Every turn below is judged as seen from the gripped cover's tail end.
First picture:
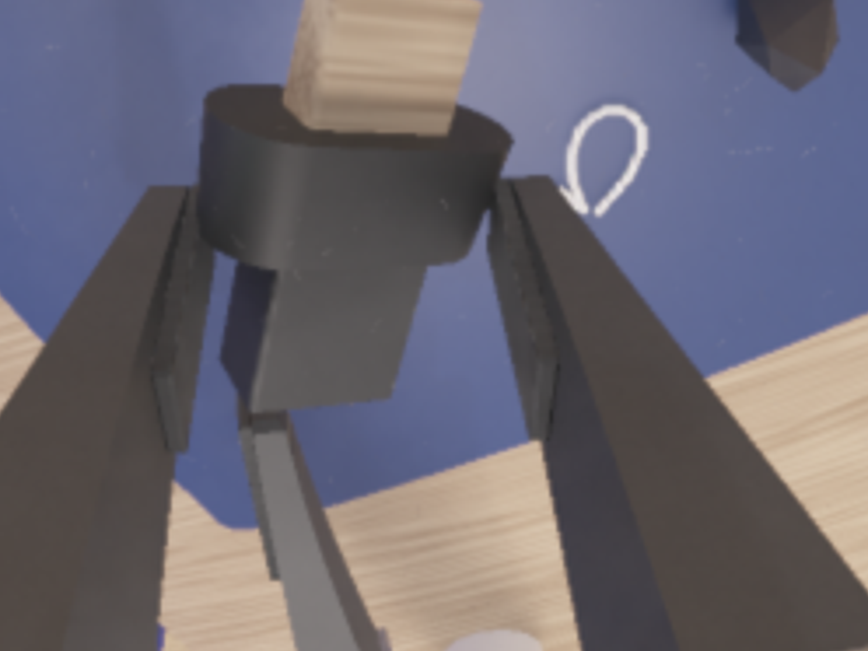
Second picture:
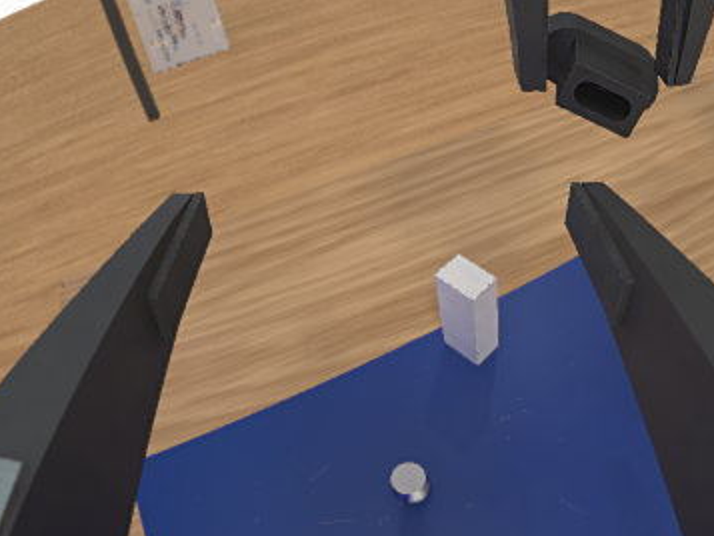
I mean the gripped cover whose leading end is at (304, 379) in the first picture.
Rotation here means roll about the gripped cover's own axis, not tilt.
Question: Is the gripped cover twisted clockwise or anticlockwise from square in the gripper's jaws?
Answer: anticlockwise
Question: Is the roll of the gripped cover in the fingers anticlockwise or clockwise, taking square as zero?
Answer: anticlockwise
